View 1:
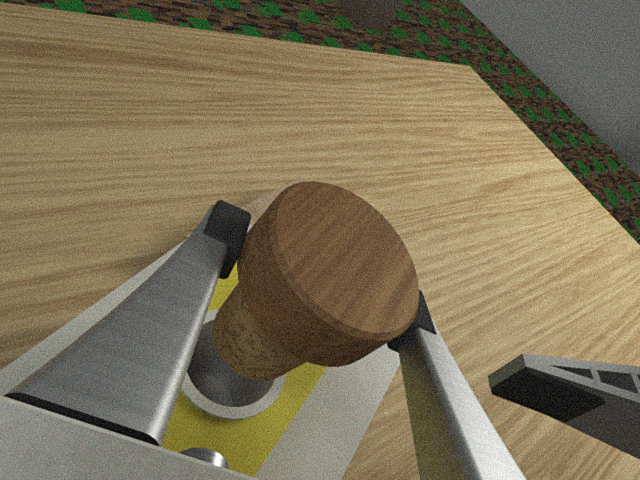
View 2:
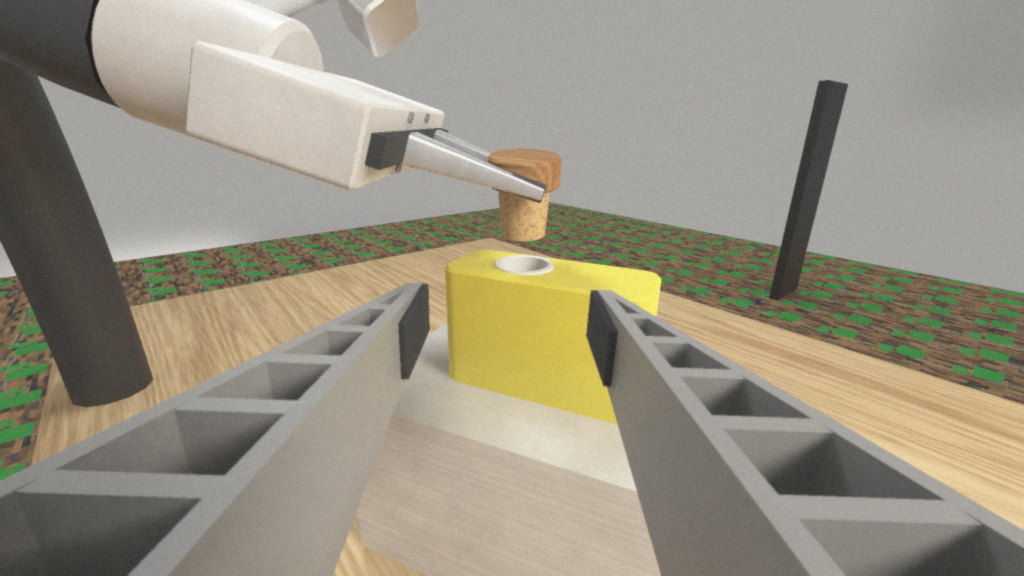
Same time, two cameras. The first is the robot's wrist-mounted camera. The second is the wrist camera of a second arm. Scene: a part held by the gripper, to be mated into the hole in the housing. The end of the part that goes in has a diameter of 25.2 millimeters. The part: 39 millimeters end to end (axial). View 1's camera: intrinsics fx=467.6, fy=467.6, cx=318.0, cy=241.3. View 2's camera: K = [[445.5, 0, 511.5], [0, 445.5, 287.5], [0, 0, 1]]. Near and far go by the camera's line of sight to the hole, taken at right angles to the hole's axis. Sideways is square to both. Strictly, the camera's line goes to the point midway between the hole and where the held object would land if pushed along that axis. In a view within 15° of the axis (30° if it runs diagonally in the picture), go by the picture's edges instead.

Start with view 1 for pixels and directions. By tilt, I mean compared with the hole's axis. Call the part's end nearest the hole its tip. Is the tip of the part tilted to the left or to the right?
The tip is tilted to the left.

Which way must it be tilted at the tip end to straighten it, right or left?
right

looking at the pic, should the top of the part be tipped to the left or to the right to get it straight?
left

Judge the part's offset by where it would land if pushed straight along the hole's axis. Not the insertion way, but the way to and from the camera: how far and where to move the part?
0.9 mm farther from the camera

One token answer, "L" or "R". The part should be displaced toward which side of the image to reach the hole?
L
